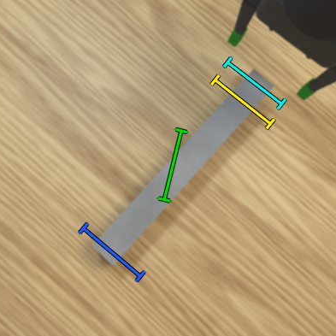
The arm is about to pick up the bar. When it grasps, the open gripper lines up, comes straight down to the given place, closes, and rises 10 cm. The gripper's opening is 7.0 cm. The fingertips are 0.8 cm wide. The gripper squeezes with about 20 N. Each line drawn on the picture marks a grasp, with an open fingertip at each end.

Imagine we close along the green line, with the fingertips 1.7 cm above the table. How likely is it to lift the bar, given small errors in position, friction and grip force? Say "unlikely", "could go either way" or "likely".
unlikely
